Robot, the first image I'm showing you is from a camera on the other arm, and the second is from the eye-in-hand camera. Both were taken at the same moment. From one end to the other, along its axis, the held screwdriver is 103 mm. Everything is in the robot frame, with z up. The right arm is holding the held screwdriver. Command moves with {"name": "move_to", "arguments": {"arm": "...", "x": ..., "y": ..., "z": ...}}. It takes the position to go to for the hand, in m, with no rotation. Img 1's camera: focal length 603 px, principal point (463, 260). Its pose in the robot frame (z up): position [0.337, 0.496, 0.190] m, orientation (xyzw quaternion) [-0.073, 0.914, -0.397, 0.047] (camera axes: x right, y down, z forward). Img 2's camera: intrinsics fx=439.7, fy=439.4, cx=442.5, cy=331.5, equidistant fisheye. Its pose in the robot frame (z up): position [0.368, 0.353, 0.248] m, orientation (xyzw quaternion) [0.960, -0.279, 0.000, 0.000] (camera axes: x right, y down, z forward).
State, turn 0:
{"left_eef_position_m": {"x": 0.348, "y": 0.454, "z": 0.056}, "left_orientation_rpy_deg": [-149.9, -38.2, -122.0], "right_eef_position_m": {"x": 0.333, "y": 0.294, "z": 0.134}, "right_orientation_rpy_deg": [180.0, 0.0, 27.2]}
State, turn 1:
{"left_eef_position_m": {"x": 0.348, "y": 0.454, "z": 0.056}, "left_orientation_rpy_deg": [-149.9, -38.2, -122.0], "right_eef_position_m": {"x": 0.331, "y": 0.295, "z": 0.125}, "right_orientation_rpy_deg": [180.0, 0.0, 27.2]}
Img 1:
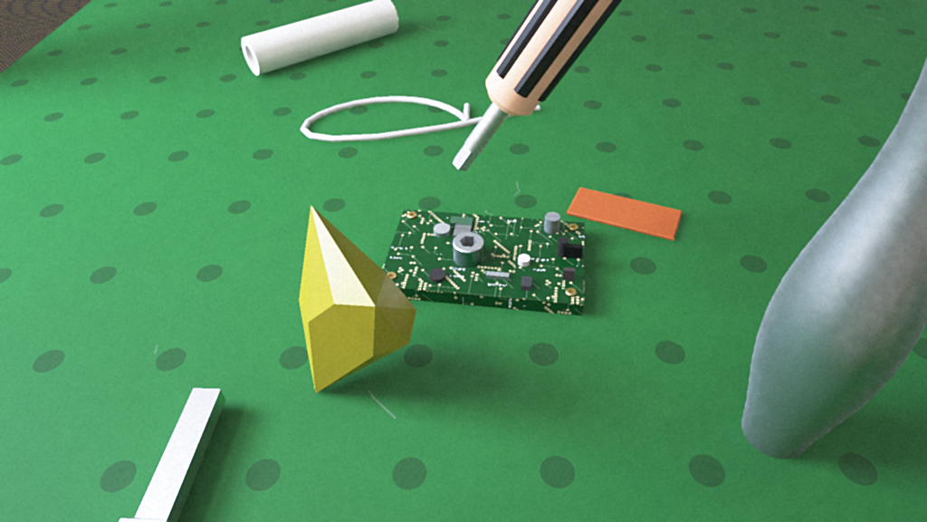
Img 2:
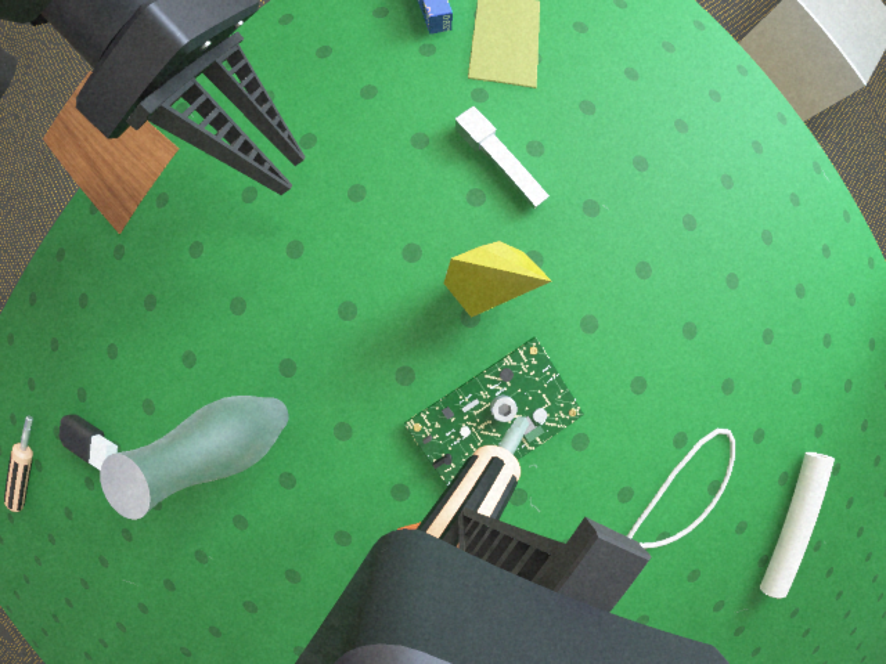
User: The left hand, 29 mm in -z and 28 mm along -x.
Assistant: {"name": "move_to", "arguments": {"arm": "left", "x": 0.320, "y": 0.454, "z": 0.027}}
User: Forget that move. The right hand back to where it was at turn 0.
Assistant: {"name": "move_to", "arguments": {"arm": "right", "x": 0.333, "y": 0.294, "z": 0.134}}
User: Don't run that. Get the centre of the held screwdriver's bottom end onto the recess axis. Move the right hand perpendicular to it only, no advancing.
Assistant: {"name": "move_to", "arguments": {"arm": "right", "x": 0.328, "y": 0.295, "z": 0.125}}
